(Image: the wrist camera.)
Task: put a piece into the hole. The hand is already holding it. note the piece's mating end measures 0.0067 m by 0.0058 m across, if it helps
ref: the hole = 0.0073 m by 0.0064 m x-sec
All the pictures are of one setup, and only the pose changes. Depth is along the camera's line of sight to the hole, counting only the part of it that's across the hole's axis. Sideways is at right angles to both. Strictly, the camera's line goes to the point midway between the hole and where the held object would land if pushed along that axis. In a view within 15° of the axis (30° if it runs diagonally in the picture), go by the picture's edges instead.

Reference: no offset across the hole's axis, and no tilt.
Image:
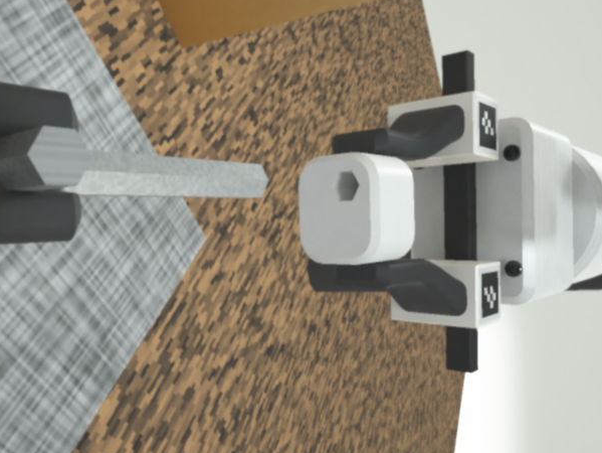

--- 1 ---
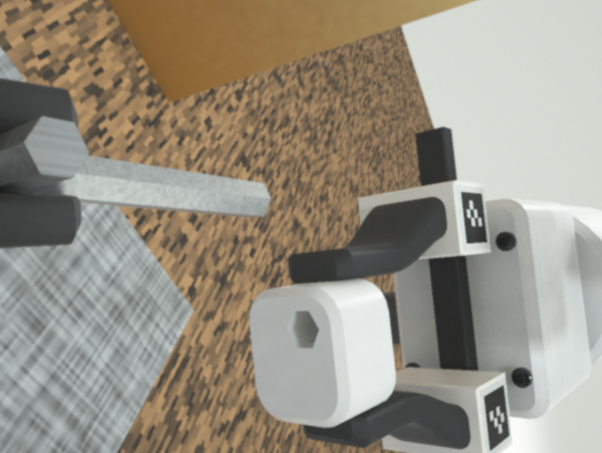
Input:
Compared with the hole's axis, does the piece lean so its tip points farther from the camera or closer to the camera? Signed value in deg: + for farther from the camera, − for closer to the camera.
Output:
-0.5
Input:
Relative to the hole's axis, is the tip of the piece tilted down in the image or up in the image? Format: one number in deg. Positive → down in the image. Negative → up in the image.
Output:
4.7
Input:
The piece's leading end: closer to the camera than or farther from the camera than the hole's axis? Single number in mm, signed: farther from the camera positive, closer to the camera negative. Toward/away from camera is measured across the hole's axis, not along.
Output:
5
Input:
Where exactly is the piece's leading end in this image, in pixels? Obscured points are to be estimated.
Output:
(259, 200)
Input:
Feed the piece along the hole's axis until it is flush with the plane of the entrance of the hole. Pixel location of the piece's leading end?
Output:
(268, 201)

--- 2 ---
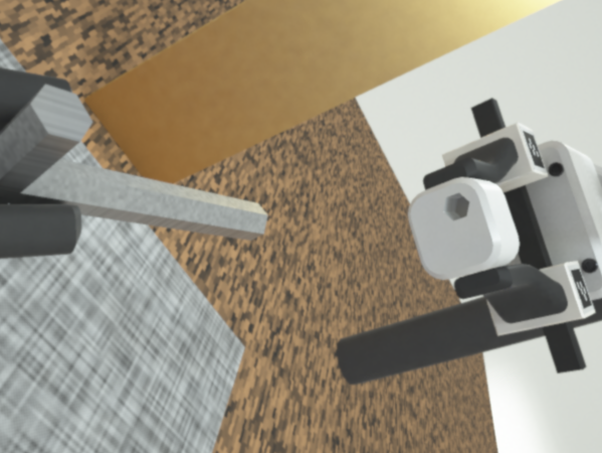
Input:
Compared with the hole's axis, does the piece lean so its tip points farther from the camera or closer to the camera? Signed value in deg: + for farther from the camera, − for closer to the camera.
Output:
-3.0
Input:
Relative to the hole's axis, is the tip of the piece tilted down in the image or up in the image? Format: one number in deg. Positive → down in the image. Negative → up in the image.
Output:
7.4
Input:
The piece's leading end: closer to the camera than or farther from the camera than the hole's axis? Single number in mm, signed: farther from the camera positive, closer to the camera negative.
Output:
11
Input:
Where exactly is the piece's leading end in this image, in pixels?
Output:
(256, 222)
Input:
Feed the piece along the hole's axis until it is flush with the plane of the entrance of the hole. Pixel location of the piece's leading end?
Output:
(414, 222)

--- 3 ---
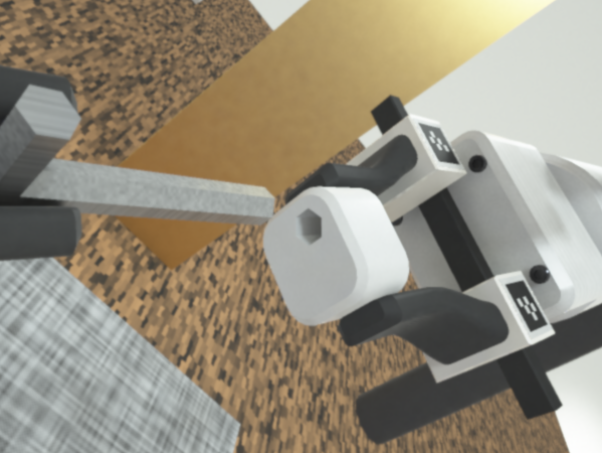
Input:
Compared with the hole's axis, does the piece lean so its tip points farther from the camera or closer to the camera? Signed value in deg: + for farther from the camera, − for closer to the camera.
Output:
-2.5
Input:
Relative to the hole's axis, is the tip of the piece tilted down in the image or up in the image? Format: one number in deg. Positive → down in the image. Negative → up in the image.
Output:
4.6
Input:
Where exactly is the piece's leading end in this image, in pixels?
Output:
(263, 206)
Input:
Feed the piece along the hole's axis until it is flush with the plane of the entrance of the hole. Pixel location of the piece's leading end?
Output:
(307, 206)

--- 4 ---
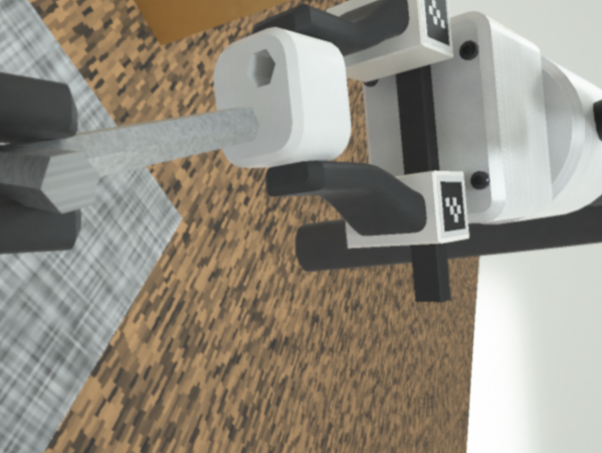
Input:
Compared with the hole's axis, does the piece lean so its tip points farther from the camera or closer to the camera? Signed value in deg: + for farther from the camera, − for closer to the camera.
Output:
3.7
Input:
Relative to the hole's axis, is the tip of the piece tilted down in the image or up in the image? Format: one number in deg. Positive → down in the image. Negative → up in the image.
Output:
-10.4
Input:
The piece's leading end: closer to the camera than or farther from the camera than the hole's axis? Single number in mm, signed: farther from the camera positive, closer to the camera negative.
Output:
-3
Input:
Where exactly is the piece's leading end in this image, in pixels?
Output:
(247, 123)
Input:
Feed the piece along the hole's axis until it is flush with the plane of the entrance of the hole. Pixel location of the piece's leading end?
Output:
(266, 125)

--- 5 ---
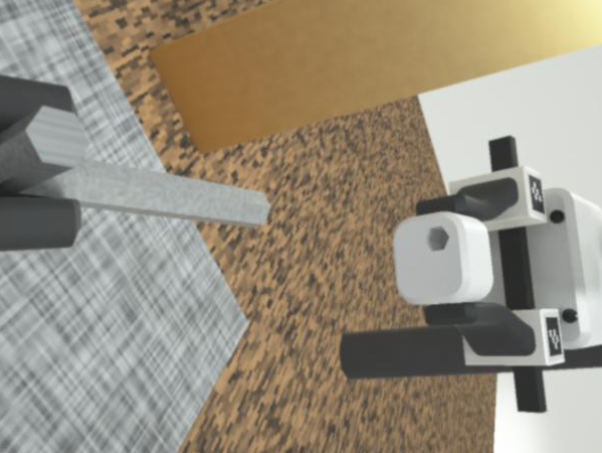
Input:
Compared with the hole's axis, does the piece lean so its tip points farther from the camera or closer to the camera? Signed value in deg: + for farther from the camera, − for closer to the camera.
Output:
-0.1
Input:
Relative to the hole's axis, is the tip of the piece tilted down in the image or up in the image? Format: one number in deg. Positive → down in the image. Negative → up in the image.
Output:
0.0
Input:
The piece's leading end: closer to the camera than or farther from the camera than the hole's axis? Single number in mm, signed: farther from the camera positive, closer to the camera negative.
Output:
0
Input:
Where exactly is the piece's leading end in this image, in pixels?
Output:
(258, 210)
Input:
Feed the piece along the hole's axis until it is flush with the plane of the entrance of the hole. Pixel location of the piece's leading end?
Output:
(436, 237)

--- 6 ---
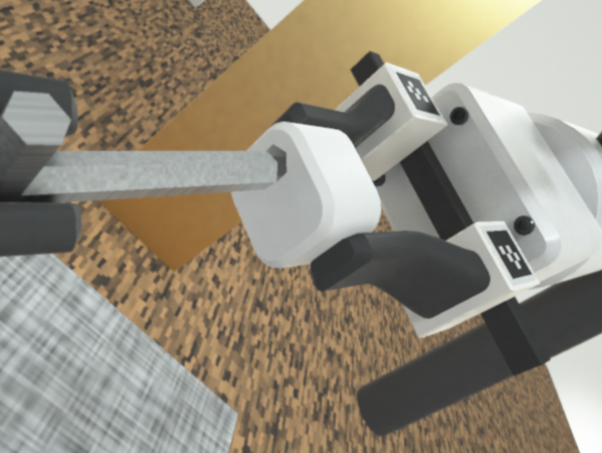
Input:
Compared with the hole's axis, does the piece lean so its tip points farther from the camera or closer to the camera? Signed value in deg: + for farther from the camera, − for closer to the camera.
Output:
-3.4
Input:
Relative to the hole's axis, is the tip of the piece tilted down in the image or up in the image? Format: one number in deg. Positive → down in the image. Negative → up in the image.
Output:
-3.6
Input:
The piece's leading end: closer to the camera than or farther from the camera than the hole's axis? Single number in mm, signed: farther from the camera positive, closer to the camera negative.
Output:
-3
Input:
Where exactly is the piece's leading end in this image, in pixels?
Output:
(267, 170)
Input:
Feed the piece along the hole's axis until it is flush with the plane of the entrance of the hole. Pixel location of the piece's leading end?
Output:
(286, 171)

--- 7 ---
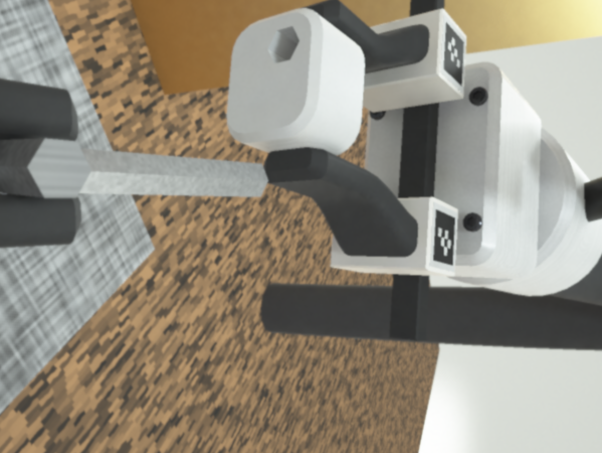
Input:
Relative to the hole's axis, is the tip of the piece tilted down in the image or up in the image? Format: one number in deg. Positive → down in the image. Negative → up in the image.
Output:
-9.8
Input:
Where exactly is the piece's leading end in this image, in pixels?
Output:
(256, 180)
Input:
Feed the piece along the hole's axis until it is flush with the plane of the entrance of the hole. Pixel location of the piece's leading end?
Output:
(260, 181)
